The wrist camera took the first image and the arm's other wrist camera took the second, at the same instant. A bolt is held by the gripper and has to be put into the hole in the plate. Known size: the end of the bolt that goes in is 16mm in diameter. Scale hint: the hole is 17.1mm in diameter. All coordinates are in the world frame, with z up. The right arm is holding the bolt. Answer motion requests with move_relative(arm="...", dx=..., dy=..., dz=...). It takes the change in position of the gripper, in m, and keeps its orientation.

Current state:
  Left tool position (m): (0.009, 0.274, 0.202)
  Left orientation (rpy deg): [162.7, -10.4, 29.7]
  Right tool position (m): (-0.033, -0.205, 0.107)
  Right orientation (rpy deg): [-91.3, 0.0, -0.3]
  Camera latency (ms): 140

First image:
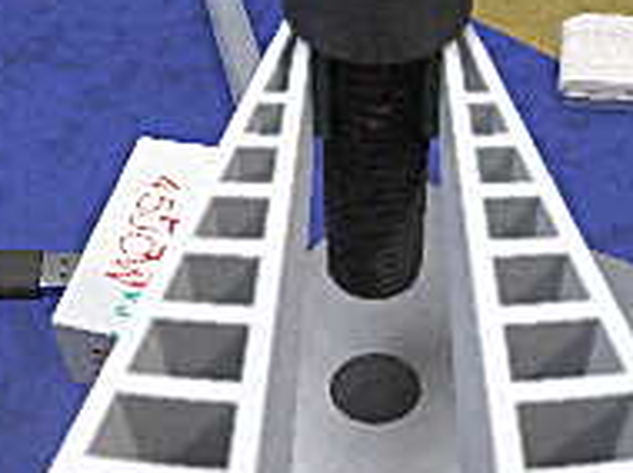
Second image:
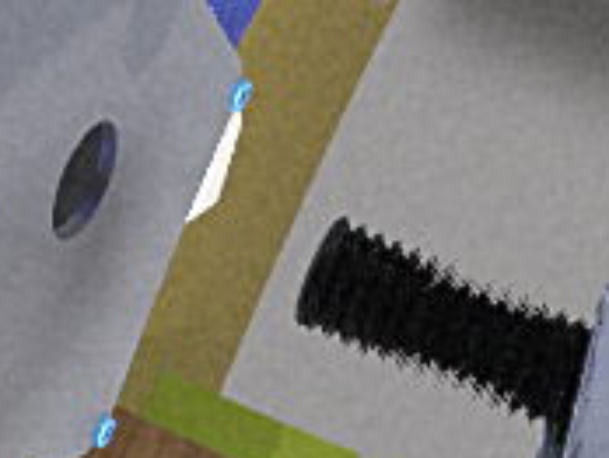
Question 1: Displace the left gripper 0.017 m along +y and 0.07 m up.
move_relative(arm="left", dx=0.000, dy=0.017, dz=0.070)
